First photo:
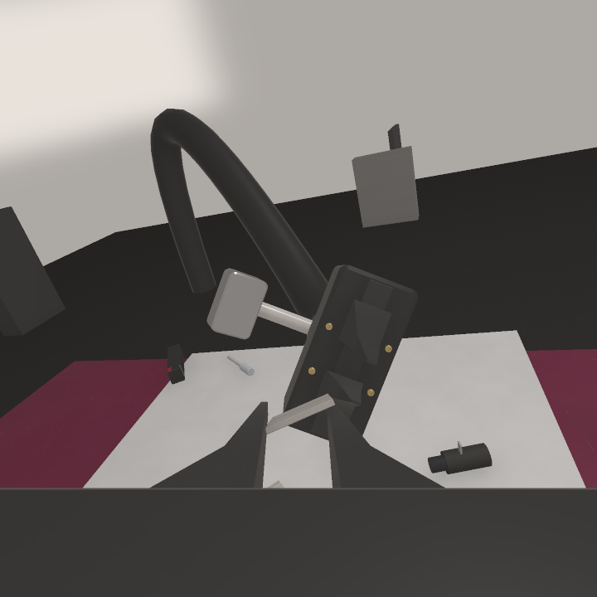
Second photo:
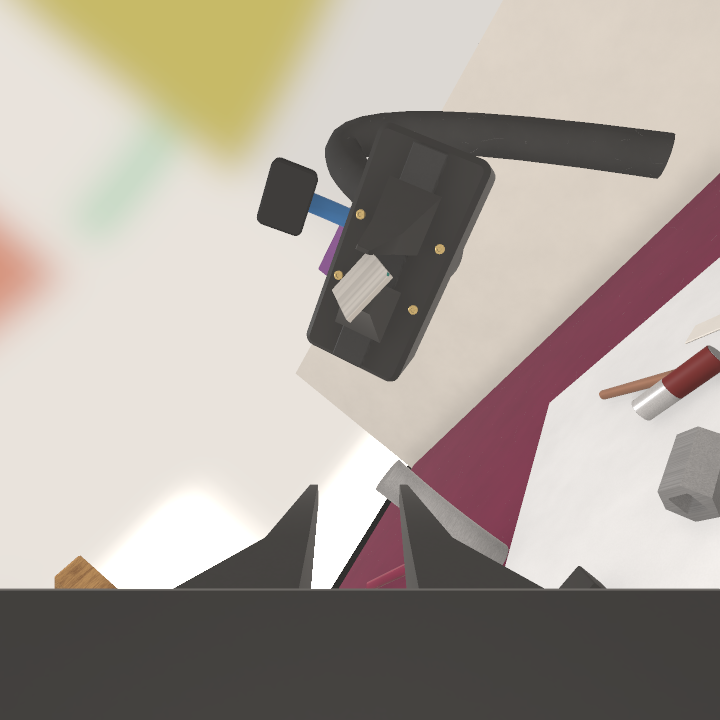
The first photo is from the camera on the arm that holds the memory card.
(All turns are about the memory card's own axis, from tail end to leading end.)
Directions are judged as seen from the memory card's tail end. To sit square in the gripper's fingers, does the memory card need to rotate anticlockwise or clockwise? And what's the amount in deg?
23 deg clockwise
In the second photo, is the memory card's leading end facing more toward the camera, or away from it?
Toward
